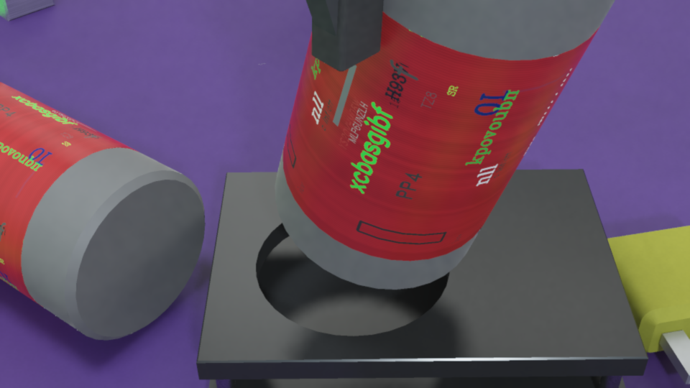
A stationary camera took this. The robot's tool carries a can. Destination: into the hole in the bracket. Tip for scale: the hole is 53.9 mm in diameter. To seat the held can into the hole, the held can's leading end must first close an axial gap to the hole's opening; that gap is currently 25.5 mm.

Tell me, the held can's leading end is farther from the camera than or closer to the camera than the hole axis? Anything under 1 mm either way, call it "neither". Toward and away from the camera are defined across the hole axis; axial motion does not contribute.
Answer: closer
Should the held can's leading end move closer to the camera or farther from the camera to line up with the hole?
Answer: farther
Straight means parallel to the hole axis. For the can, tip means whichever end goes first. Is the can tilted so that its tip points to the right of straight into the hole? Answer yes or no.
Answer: no
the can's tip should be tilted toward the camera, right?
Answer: yes
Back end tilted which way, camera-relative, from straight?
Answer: Toward the camera.
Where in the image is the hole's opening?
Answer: (352, 263)
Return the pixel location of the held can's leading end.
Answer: (375, 204)
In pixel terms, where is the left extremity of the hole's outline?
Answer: (256, 262)
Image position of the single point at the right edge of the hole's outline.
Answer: (449, 263)
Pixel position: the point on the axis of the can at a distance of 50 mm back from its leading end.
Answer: (430, 69)
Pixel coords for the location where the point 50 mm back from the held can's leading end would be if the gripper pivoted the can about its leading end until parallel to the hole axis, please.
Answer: (378, 30)
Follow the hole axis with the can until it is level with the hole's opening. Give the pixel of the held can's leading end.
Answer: (374, 275)
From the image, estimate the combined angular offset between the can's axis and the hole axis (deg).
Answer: 19°
